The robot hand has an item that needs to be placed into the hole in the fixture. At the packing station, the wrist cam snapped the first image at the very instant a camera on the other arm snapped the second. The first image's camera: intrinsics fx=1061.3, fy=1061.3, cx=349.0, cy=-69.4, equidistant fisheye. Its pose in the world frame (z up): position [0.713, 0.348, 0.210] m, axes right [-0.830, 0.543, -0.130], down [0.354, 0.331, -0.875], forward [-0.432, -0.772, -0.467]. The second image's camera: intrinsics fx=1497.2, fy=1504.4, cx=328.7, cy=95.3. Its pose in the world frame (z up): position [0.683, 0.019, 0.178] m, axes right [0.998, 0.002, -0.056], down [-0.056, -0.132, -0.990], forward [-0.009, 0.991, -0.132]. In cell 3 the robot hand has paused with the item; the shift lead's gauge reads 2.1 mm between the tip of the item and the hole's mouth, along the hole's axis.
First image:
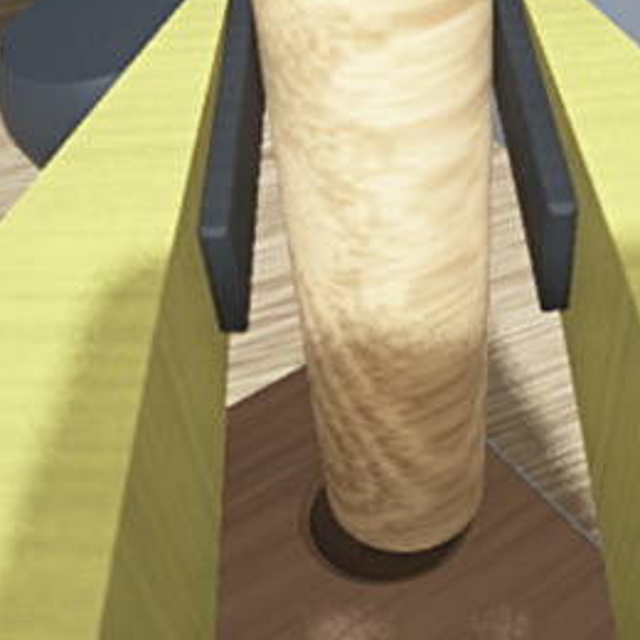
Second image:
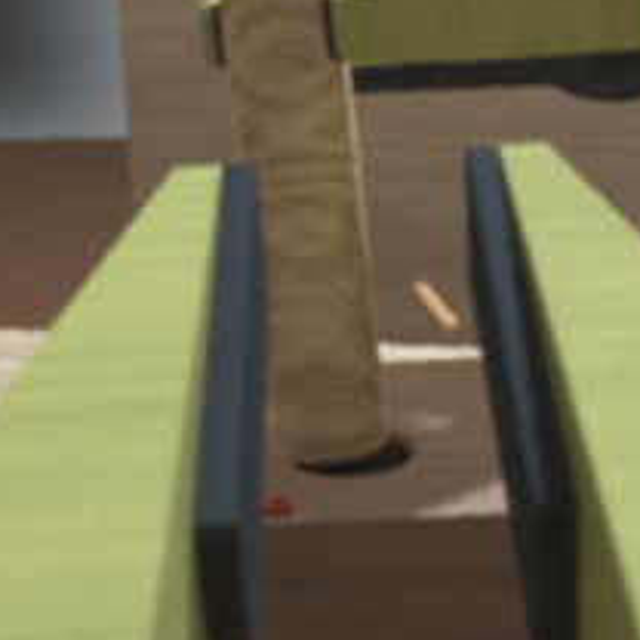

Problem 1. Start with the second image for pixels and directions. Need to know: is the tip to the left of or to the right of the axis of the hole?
left
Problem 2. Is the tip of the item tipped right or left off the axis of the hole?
right
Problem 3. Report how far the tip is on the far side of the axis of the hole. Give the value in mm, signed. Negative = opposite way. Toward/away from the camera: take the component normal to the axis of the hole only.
-0.4
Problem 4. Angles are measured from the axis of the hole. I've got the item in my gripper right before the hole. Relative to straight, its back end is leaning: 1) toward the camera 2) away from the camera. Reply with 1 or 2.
2
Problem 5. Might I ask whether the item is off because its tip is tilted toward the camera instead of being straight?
Yes
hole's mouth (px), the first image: [385, 509]
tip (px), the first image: [405, 485]
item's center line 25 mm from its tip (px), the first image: [398, 377]
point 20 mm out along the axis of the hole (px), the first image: [368, 430]
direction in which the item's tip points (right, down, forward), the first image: [0.07, 0.88, 0.47]
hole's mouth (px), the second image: [351, 451]
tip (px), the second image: [329, 442]
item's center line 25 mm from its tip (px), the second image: [314, 305]
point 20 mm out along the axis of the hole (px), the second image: [345, 343]
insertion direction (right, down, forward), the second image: [0.06, 0.99, 0.13]
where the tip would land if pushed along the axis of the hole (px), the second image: [330, 453]
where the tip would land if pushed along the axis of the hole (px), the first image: [406, 493]
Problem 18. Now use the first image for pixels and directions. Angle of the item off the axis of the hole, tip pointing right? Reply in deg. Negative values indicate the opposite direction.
-3
